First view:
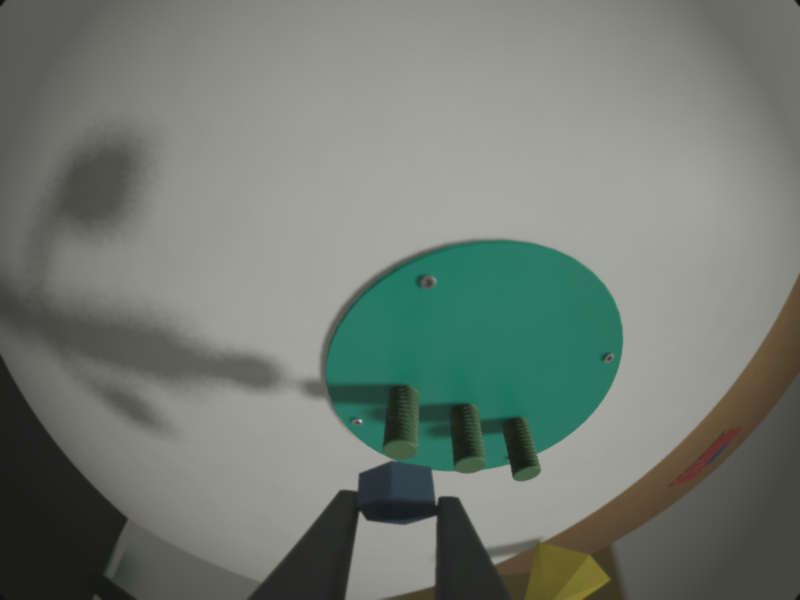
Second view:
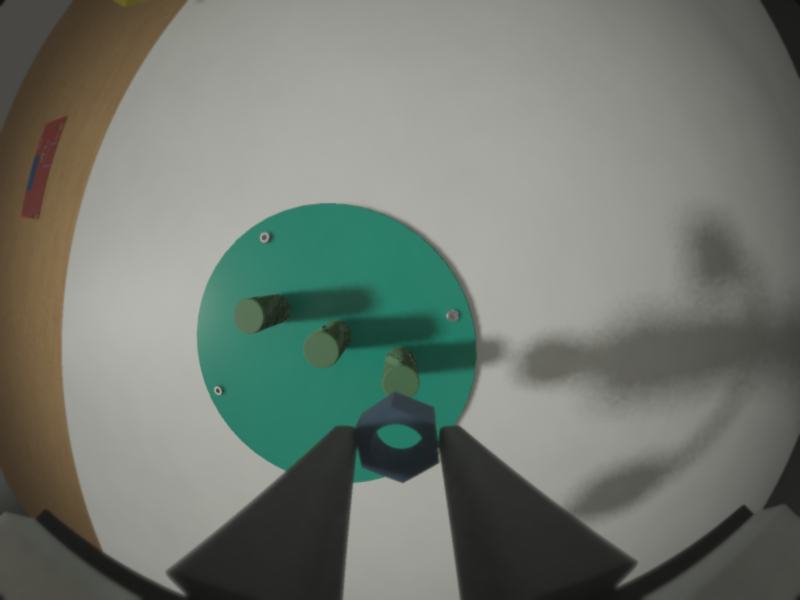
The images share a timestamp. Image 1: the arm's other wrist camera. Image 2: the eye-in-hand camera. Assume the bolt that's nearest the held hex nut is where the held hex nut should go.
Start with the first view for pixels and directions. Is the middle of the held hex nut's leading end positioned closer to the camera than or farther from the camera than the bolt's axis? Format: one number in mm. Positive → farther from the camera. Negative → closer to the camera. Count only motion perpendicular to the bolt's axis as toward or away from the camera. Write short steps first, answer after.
The first view: leading end at [397, 479], bolt at [400, 451]
The second view: leading end at [400, 428], bolt at [400, 383]
Let g be the gap along the axis, d the offset away from the first view's camera, and s the offset to the right in the first view
s ≈ -0.1 mm
In the first view it looks 8.1 mm out along the axis: 0.84 g + 0.54 d = 8.1
In the second view it looks 12.2 mm out along the axis: 0.33 g - 0.94 d - 0.08 s = 12.2
Solving: g = 14.7 mm, d = -7.8 mm
So: -7.8

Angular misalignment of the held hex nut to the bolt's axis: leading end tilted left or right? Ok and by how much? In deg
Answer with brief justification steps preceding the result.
Leading end at [397, 479]
10 mm back along its center line: [398, 511]
If it were straight, that would be at [395, 511]
The difference has a component of 3.2 px right
At about 3.92 px/mm, that's 3.2 / 3.92 = 0.8 mm
Its rear end leans asin(0.8 / 10) = 5° that way, so its leading end points left
So: left, 5°
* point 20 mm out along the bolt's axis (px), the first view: [396, 506]
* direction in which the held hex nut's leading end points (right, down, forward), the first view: [-0.03, -0.48, 0.88]
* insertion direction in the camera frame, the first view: [0.05, -0.48, 0.87]
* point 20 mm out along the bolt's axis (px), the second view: [401, 410]
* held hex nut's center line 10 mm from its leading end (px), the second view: [397, 447]
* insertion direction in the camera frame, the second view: [-0.01, -0.07, 1.00]
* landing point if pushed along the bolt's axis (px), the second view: [399, 406]
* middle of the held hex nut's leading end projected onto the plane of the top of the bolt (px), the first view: [400, 437]
